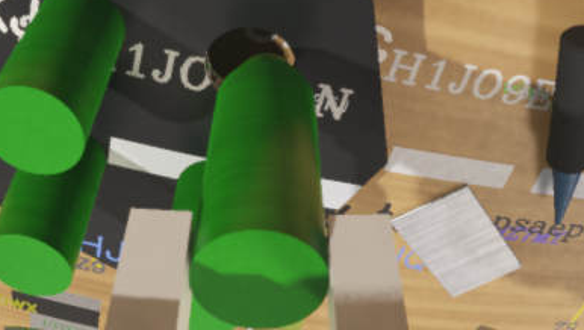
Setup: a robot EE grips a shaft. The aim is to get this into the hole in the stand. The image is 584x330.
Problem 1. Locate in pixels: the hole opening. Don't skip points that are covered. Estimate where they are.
x=249, y=66
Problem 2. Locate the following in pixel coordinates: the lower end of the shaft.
x=266, y=78
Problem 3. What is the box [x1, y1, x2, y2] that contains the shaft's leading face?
[239, 53, 294, 102]
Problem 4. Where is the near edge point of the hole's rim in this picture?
x=252, y=27
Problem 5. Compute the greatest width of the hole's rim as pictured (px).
91
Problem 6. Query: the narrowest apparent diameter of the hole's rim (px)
75
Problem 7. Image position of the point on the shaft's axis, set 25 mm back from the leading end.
x=264, y=141
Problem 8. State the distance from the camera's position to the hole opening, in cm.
15.6 cm
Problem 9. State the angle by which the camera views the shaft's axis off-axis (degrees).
27.6
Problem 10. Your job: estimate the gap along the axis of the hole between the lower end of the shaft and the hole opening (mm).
3.9
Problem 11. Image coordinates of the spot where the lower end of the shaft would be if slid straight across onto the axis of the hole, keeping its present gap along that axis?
x=249, y=76
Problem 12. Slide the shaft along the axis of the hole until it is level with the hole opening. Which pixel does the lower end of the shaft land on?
x=267, y=68
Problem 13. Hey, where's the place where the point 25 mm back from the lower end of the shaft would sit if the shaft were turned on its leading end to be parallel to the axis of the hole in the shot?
x=263, y=154
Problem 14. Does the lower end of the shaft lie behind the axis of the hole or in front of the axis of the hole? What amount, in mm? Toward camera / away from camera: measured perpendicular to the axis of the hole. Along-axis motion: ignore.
0.1 mm behind
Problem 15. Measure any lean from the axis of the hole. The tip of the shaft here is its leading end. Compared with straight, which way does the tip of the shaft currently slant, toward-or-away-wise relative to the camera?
Away from the camera
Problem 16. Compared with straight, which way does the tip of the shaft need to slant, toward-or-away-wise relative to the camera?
Toward the camera
